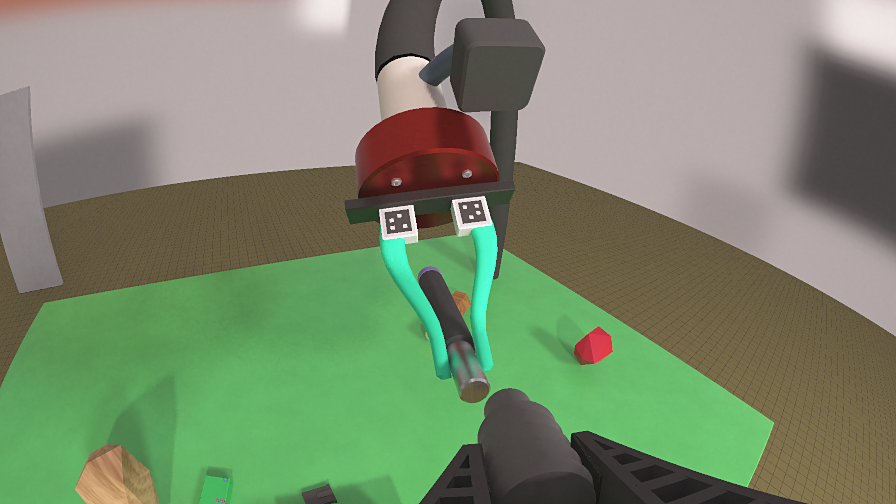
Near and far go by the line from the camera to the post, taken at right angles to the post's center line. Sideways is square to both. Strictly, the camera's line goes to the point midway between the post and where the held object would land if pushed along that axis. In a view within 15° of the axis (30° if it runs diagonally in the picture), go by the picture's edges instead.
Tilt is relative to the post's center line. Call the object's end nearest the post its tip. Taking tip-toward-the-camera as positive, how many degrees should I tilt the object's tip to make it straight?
19 degrees
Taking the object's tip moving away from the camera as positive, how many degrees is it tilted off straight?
19°
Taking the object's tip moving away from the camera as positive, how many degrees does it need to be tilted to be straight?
-19°
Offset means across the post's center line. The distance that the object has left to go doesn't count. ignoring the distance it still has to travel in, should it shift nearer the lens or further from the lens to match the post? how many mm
nearer the lens, 4.5 mm
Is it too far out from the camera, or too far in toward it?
Too far out from the camera, 4.5 mm.
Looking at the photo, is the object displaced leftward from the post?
No
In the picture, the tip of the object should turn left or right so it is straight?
left
